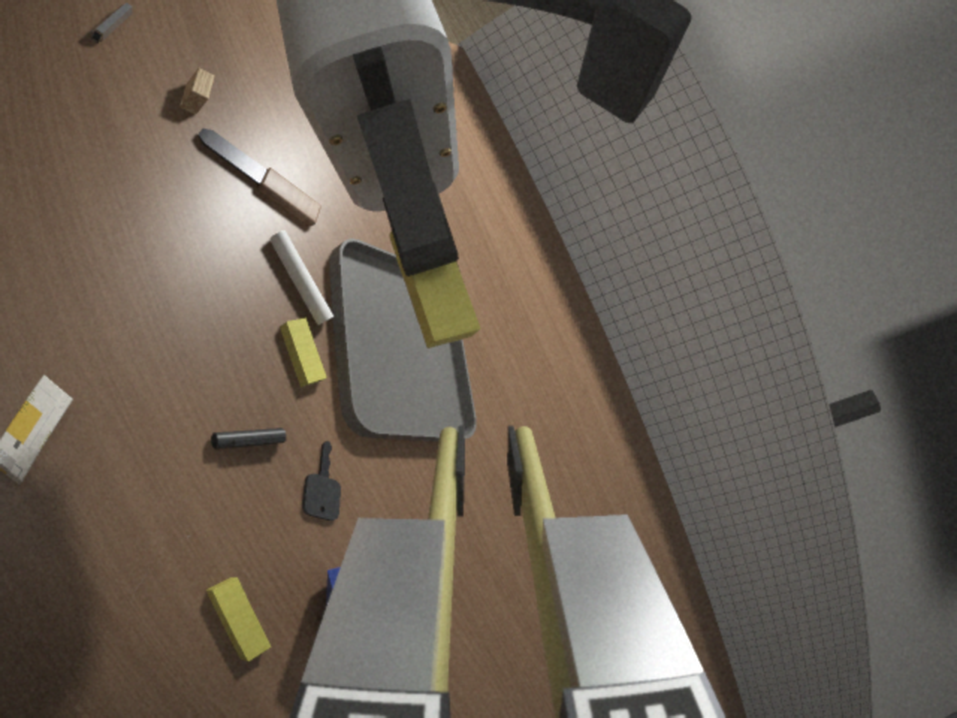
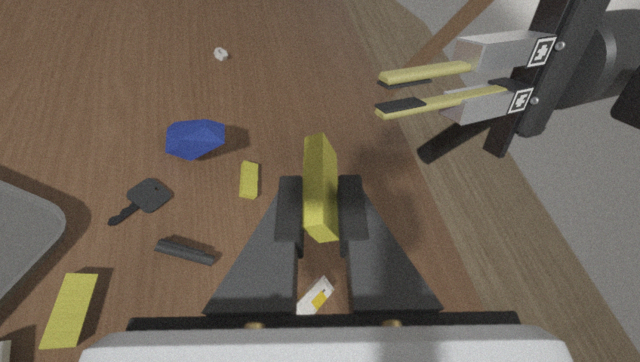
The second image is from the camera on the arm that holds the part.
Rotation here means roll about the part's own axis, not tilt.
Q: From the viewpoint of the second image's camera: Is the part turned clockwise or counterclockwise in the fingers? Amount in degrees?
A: 23 degrees counterclockwise
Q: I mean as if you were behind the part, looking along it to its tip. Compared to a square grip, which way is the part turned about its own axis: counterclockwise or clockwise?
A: counterclockwise
